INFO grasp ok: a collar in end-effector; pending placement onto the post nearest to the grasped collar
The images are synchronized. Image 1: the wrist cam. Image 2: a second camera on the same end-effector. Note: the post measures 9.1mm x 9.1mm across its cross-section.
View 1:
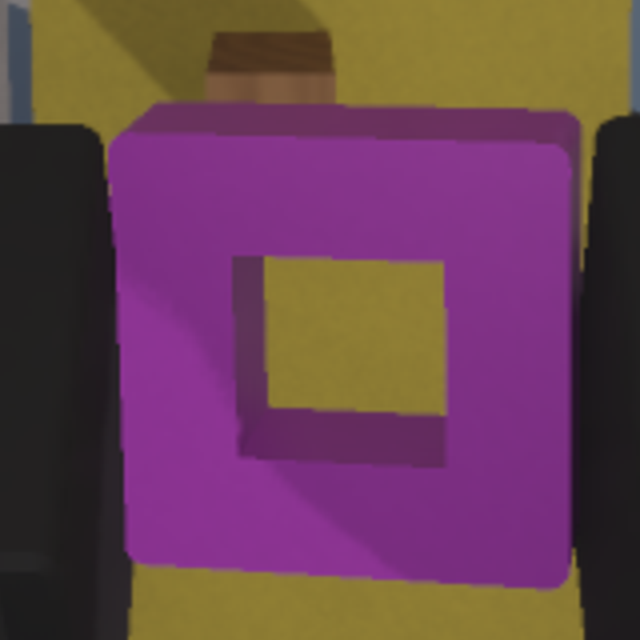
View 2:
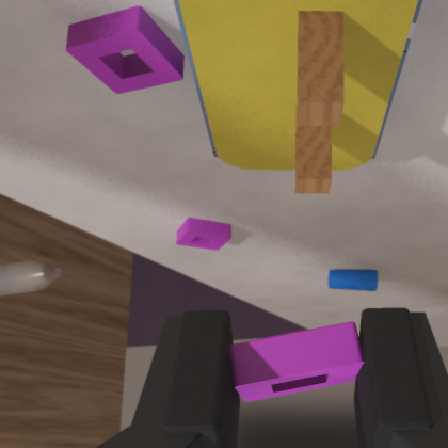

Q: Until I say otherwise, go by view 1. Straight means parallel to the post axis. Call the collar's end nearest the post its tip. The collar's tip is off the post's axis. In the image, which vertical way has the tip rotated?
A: Up

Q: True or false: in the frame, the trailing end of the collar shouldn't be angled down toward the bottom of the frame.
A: True

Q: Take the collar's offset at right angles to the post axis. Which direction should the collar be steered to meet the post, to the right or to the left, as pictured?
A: It should be steered to the left.

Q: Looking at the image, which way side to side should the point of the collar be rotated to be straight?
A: Left

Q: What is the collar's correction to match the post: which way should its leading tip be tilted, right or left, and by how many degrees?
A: Left, 12 degrees

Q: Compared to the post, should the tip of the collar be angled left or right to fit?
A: Left.
